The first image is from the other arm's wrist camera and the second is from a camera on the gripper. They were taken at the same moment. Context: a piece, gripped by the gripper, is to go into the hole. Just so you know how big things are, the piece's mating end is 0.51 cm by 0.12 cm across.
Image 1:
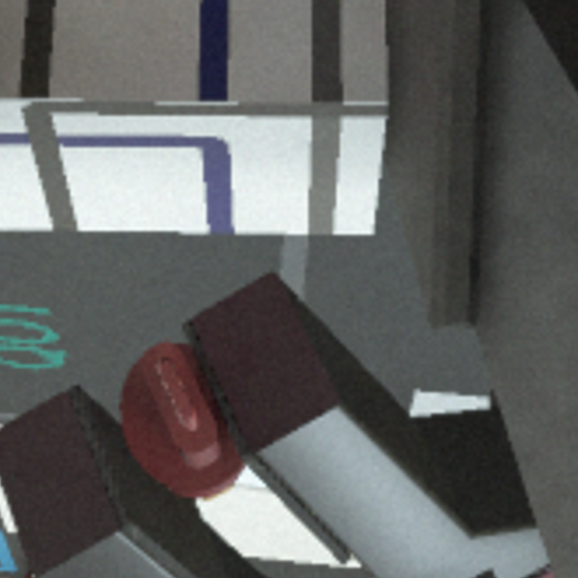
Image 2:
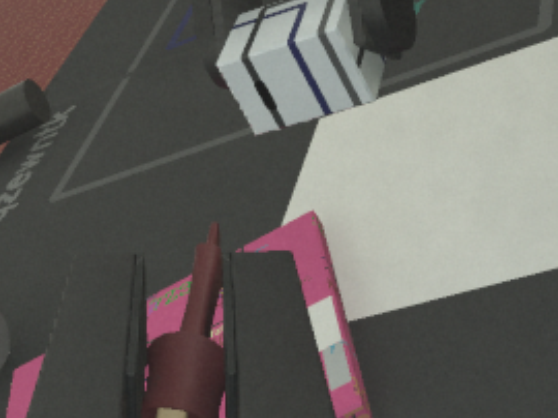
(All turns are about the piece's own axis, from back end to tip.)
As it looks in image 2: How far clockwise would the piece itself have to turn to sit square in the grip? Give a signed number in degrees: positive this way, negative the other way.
2
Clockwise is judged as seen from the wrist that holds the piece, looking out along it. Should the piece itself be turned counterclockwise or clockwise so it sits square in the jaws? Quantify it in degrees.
Clockwise, 2°
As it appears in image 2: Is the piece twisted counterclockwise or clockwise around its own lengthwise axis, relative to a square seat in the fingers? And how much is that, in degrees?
Counterclockwise, 2°
